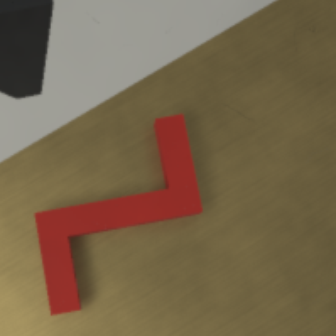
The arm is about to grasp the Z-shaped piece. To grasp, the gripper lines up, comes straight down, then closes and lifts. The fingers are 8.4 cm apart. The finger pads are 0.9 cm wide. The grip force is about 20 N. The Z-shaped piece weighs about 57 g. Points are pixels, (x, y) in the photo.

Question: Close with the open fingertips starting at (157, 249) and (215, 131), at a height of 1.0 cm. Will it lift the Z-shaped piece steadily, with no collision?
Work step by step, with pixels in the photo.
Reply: Way in: clear.
The fingers overlap it by 0.8 cm from their tips.
They meet a corner or a slope.
That's too steep for friction to hold.
Answer: No.
